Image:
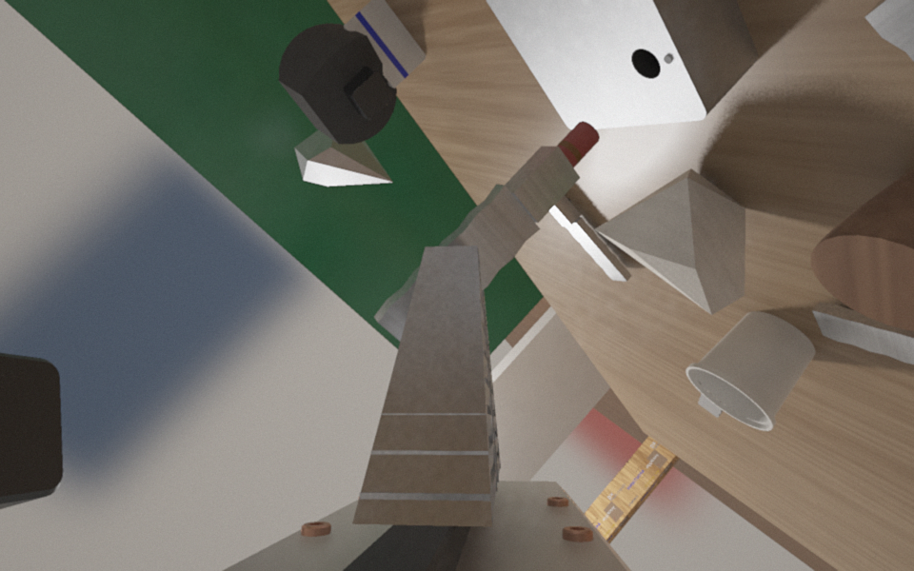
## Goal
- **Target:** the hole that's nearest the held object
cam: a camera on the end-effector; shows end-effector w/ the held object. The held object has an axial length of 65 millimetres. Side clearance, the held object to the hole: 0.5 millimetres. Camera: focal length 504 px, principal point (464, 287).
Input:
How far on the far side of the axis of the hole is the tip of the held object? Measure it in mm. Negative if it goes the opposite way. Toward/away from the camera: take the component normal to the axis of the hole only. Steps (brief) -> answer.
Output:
Tip at (589, 131), hole at (645, 64)
Gap along the axis ≈ 17.5 mm
Pushed straight in, it lands at (637, 81)
Its miss has a component of 18.3 px farther from the camera
Scale that way ≈ 2.94 px/mm
Offset = 18.3 / 2.94 = 6.2 mm
Answer: 6.2
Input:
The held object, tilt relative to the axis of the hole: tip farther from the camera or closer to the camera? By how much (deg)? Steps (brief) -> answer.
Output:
Tip at (589, 131)
50 mm back along its center line: (442, 288)
If it were straight, that would be at (440, 286)
The difference has a component of 1.1 px farther from the camera
At about 0.46 px/mm, that's 1.1 / 0.46 = 2.4 mm
Its rear end leans asin(2.4 / 50) = 3° that way, so its tip points closer to the camera
Answer: 3 degrees closer
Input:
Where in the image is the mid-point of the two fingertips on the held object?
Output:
(456, 261)
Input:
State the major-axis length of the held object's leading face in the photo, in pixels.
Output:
28
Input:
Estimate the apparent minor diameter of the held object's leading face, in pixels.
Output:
13
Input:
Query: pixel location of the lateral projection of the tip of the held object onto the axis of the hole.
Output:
(595, 116)
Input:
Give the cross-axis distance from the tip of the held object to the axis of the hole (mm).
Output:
6.4
